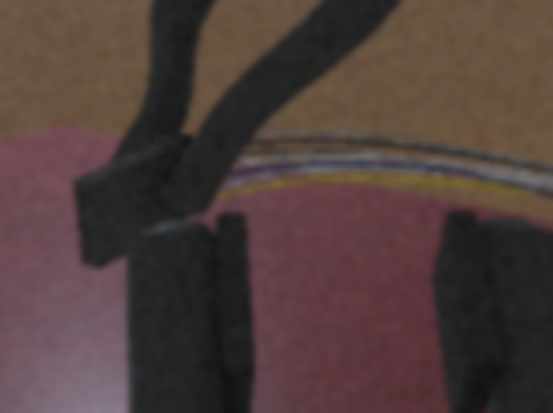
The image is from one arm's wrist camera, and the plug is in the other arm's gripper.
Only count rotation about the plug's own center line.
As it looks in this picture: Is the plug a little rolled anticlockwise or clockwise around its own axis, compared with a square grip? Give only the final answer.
clockwise
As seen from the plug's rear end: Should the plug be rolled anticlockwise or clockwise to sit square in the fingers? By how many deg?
8.1° clockwise
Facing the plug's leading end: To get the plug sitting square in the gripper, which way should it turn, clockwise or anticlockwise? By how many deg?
8.1° anticlockwise
